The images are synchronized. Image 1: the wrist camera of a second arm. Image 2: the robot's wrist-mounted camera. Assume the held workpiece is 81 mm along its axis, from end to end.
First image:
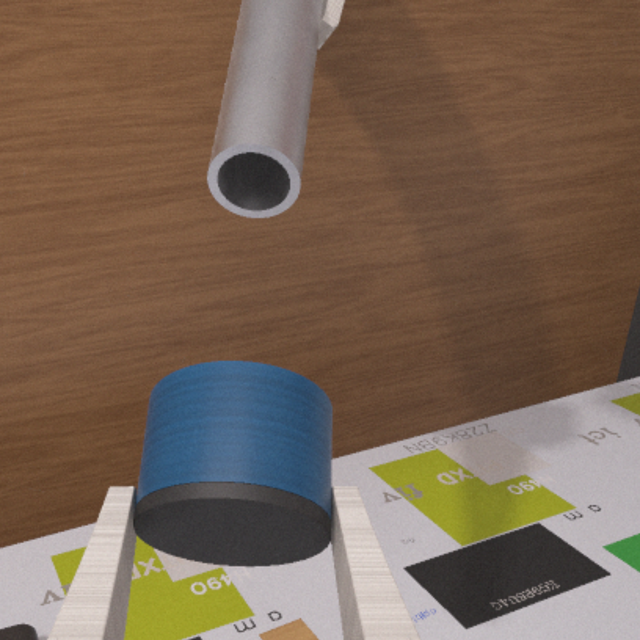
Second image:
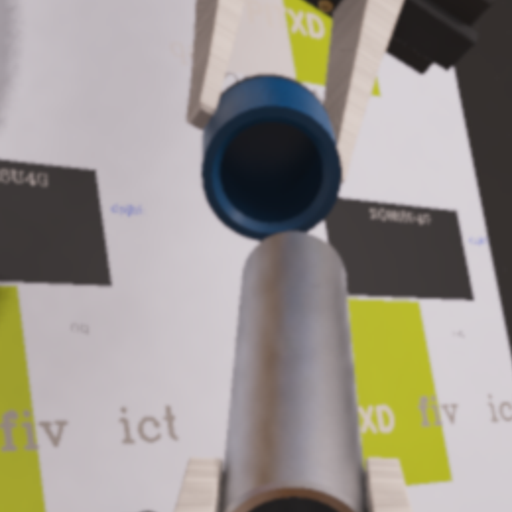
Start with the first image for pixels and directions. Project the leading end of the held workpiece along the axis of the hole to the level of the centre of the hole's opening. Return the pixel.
[237, 406]
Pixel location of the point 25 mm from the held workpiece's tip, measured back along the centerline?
[265, 110]
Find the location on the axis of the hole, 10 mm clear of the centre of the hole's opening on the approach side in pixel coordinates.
[243, 369]
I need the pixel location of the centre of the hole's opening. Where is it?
[240, 411]
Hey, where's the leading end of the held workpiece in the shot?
[253, 182]
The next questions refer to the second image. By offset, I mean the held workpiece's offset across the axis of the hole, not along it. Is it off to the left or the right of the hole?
right
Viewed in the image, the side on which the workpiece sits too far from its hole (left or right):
Right
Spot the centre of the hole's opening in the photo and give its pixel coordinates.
[272, 177]
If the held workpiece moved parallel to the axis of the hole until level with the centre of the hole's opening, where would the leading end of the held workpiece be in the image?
[277, 172]
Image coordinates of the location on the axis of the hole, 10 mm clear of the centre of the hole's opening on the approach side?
[274, 192]
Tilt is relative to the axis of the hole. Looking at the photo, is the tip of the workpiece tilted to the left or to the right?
To the right.
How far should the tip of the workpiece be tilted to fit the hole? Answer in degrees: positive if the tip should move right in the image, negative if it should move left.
-4°
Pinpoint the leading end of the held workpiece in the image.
[293, 280]
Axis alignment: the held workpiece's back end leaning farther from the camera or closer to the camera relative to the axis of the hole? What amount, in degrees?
1 degree closer
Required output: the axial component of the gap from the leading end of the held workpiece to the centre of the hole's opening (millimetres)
60.3
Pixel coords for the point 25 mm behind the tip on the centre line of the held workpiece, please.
[293, 341]
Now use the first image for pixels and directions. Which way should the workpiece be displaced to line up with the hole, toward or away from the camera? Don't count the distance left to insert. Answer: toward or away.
away
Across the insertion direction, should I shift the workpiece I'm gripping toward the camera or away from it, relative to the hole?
I should shift it away from the camera.
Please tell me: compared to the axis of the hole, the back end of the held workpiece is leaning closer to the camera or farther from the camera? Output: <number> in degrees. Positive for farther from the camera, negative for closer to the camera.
+2
